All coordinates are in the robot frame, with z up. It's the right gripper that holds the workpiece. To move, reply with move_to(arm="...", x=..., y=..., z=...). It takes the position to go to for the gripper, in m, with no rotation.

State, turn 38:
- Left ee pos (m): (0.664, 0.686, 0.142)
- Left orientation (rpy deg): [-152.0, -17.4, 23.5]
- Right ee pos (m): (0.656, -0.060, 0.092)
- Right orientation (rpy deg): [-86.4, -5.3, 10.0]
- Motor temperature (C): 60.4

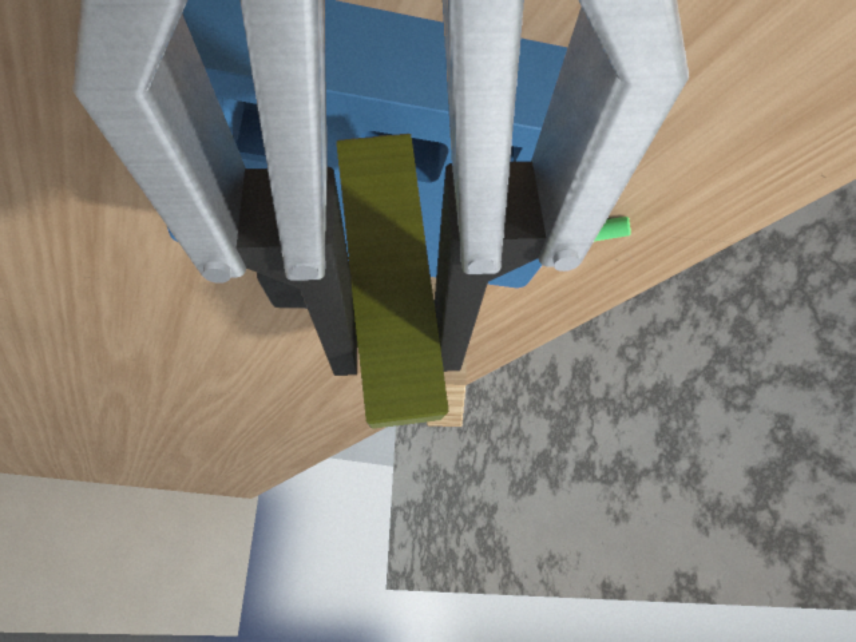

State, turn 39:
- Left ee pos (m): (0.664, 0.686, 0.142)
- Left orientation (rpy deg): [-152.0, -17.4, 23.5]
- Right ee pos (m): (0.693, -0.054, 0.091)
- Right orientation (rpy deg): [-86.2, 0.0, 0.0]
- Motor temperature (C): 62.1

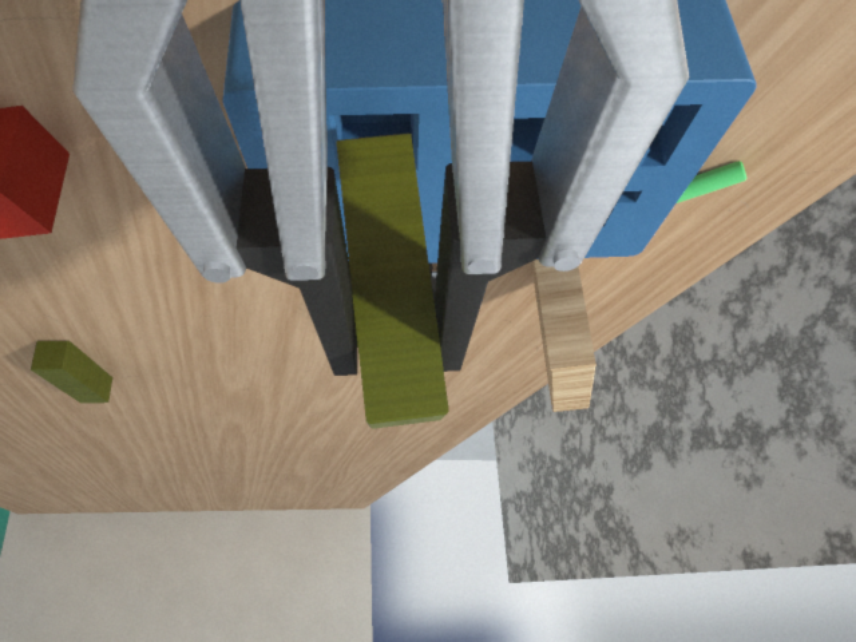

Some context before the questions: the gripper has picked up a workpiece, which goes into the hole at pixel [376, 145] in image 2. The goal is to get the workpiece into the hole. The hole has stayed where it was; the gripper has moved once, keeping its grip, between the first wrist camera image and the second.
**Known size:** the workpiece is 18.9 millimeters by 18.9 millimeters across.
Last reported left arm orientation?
[-152.0, -17.4, 23.5]
